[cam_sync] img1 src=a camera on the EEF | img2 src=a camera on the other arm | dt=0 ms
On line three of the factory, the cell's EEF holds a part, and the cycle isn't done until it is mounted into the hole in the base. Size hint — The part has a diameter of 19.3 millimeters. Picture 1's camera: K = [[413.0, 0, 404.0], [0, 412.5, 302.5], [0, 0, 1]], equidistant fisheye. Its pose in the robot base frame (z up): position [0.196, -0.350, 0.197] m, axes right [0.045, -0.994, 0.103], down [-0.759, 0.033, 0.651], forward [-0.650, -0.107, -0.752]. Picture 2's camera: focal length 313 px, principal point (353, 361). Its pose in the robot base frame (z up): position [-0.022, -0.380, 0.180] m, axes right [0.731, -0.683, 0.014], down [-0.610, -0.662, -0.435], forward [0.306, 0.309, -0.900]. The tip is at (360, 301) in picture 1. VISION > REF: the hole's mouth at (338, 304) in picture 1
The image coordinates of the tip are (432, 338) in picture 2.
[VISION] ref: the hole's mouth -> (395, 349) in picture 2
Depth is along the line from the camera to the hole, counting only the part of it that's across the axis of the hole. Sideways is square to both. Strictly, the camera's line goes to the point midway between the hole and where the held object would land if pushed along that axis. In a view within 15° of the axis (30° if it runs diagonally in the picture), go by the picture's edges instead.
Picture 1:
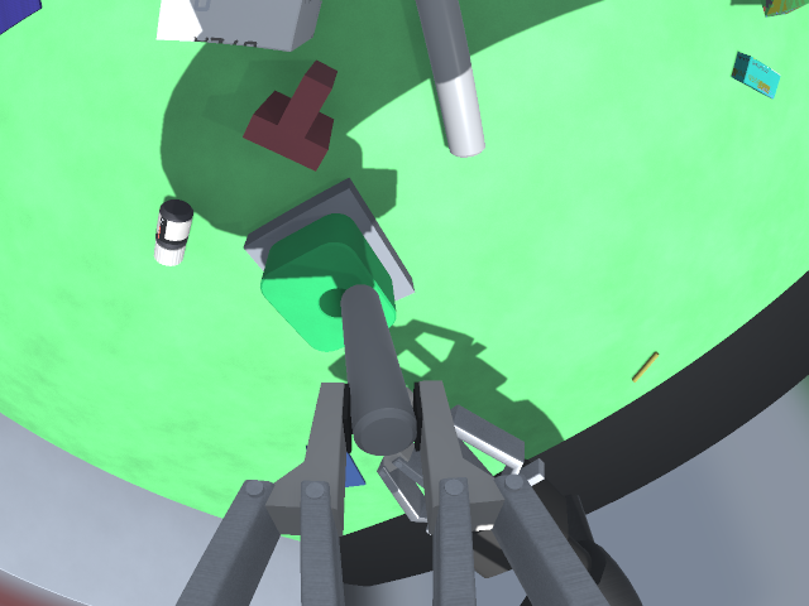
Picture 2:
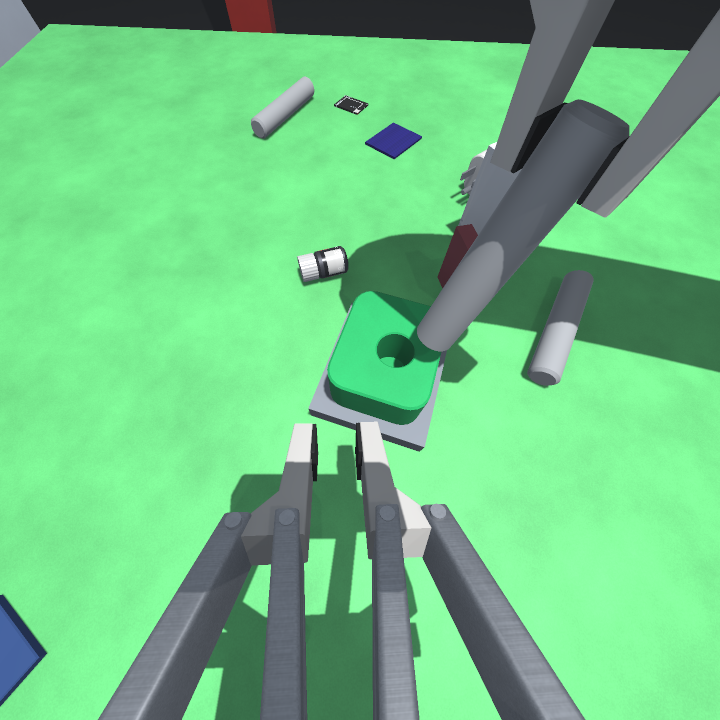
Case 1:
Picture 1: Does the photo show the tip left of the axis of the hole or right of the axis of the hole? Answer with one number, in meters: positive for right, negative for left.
0.0112
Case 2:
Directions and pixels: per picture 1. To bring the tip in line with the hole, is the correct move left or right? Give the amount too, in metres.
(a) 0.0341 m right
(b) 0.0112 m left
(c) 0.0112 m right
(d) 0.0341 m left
b
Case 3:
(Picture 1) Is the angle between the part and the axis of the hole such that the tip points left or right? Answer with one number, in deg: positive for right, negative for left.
-2.8
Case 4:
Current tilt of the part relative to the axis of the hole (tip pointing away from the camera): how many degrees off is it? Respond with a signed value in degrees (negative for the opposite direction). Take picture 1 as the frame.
16.4
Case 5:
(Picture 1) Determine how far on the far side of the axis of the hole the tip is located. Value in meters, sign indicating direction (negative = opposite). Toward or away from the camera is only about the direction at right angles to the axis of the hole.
-0.0130
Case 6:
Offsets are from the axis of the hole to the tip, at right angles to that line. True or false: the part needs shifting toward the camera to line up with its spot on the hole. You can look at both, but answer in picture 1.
False
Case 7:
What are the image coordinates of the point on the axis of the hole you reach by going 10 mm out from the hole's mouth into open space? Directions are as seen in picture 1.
(338, 317)
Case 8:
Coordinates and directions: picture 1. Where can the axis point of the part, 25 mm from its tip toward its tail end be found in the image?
(364, 324)
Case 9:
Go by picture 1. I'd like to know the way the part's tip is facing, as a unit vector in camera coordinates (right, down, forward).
[-0.17, -0.41, 0.90]
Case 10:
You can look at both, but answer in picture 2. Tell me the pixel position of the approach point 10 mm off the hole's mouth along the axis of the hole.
(398, 340)
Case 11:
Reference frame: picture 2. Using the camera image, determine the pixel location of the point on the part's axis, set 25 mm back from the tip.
(458, 304)
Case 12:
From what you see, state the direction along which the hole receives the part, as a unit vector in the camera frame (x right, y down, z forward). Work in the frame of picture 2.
[-0.01, 0.43, 0.90]
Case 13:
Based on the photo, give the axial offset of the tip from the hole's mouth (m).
0.0126
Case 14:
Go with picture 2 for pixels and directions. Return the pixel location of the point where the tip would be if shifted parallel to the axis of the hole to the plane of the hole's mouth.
(427, 349)
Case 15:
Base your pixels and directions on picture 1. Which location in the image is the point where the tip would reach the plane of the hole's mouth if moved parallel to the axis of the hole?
(359, 285)
